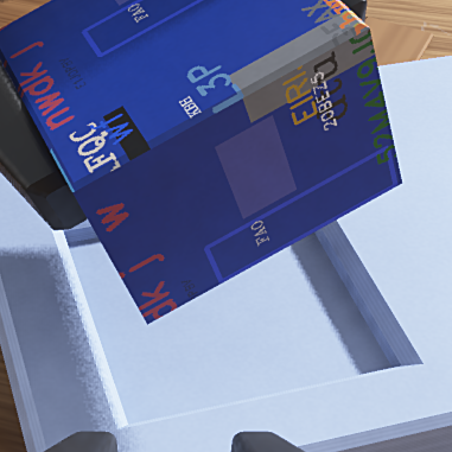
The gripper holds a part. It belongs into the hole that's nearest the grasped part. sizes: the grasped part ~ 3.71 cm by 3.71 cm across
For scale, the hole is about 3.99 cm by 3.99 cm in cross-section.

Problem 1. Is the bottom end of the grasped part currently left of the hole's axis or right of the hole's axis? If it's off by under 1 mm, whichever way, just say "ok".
left
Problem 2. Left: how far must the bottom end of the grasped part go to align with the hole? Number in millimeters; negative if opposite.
-2.1
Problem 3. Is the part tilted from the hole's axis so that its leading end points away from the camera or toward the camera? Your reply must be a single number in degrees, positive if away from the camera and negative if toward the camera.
6.5
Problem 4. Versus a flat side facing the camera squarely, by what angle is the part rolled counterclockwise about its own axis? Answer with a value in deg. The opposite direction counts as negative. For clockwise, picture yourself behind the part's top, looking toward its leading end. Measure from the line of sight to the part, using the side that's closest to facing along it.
9.2
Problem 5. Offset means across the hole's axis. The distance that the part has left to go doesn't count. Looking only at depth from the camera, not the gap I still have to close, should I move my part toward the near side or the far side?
Toward the near side.
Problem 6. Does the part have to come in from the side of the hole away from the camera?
Yes
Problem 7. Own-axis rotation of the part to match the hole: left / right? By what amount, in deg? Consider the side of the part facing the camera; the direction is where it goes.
left, 5.4°
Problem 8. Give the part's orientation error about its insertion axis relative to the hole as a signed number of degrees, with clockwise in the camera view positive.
-5.4°
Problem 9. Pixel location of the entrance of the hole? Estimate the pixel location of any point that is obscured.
(224,285)
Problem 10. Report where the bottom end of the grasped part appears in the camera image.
(218,177)
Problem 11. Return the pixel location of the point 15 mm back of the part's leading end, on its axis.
(185,95)
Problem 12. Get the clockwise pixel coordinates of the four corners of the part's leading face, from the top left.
(68,170), (276,55), (396,186), (151,322)
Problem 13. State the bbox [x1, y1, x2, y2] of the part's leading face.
[68, 55, 396, 322]
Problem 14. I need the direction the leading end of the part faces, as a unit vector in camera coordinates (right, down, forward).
[0.32, 0.57, 0.76]
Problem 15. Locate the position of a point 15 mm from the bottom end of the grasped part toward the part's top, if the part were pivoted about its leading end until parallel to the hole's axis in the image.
(226,84)
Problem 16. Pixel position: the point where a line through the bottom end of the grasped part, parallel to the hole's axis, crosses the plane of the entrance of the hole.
(212,261)
